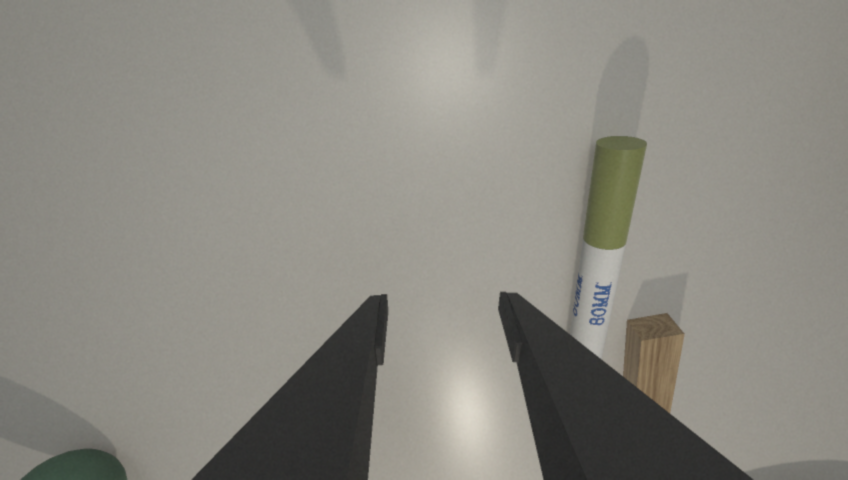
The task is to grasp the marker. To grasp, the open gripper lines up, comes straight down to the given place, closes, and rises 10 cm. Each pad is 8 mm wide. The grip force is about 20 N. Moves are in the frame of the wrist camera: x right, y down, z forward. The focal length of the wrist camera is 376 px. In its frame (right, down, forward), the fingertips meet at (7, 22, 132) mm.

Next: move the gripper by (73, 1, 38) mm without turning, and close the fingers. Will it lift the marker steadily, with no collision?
Yes

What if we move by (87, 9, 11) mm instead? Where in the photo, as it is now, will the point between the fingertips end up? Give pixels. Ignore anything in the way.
(669, 320)
